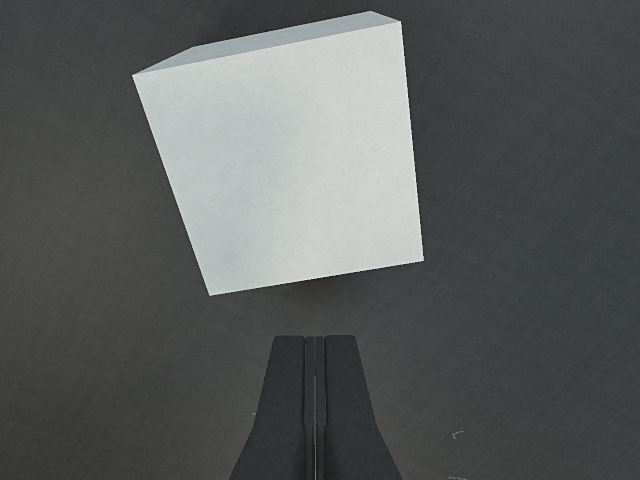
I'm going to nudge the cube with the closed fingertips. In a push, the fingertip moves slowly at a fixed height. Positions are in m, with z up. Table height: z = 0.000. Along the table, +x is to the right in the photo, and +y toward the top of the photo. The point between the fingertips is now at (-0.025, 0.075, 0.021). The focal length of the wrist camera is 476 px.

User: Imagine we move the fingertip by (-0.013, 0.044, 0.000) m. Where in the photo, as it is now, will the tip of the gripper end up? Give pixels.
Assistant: (249, 210)

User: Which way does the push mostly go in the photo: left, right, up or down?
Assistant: up

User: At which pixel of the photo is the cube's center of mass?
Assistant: (296, 142)

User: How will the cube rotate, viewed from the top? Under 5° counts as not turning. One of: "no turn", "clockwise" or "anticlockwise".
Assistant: clockwise
